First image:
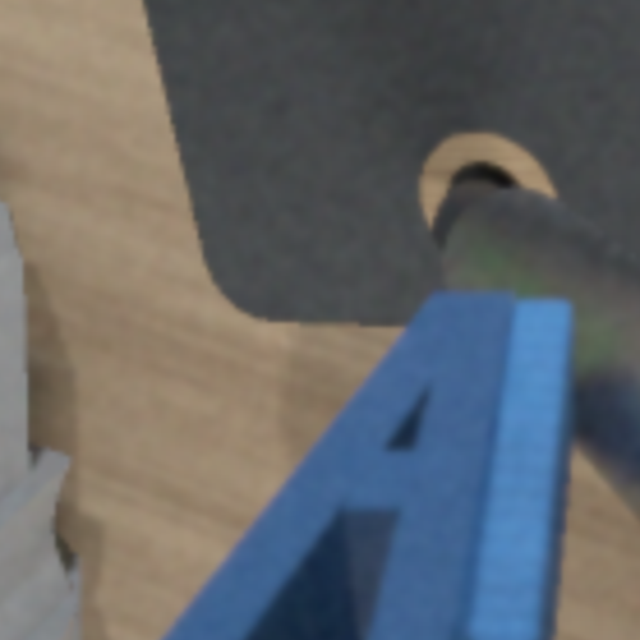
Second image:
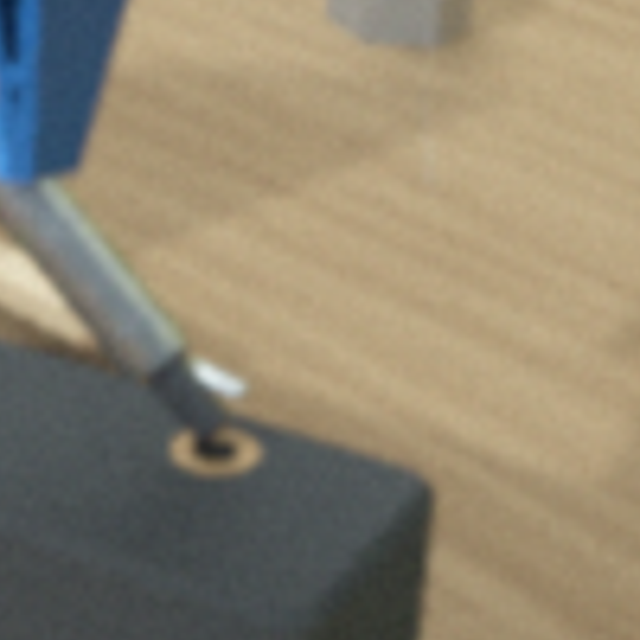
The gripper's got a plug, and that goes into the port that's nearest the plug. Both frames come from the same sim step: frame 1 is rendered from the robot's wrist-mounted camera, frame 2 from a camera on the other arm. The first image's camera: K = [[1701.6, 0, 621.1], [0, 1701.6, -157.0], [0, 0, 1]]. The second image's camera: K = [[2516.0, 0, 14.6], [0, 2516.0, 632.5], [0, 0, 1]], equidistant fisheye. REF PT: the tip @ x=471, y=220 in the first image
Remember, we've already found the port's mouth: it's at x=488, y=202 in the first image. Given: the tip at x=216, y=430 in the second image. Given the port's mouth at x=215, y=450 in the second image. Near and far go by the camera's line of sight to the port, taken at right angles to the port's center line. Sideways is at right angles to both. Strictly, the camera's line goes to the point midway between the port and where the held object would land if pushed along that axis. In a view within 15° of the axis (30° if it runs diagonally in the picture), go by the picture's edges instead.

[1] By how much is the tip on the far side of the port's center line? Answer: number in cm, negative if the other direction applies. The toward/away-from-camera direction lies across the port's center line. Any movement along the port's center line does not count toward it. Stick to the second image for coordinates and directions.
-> 0.0
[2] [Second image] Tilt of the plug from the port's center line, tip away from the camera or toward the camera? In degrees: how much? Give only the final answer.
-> Toward, 11.9°
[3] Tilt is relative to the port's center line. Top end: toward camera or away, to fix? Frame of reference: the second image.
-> toward
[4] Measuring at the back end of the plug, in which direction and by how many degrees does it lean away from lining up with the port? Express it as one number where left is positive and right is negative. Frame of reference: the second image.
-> +39.9°
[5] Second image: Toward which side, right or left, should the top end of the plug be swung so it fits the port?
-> right
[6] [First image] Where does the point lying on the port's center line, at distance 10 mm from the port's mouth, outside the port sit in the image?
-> x=421, y=276
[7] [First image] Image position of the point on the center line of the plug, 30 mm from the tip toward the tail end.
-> x=612, y=350
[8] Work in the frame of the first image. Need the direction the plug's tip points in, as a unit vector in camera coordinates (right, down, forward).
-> [-0.31, 0.00, 0.95]
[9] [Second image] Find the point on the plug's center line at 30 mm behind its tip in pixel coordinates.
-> x=51, y=229
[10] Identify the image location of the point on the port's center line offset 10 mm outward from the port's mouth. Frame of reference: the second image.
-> x=218, y=375
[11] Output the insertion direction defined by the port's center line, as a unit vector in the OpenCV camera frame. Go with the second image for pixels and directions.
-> [0.01, 0.81, 0.58]
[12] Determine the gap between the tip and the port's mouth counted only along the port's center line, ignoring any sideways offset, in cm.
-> 0.3 cm
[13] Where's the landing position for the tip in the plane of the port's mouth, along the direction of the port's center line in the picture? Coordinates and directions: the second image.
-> x=215, y=450
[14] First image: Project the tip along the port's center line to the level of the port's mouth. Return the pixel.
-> x=488, y=201
